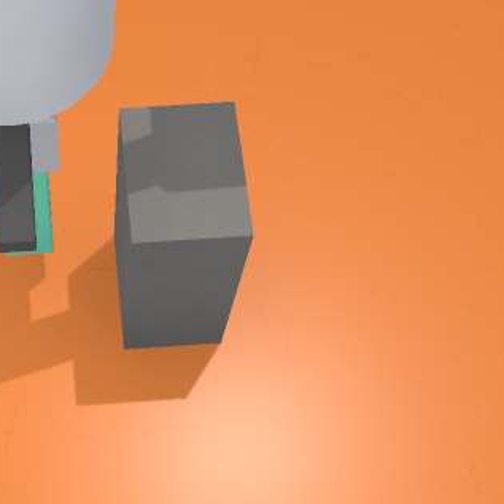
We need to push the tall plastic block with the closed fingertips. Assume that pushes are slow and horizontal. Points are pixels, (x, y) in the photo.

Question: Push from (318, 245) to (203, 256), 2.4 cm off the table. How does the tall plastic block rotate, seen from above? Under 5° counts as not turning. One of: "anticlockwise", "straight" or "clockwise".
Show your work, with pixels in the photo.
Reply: In the photo, it goes mostly left.
The center of mass is at (174, 236). Projected to the push's height, it's at (170, 259).
The push's line passes through the center of mass.
Pushing left, through the center of mass, slides it with almost no turn.
Answer: straight
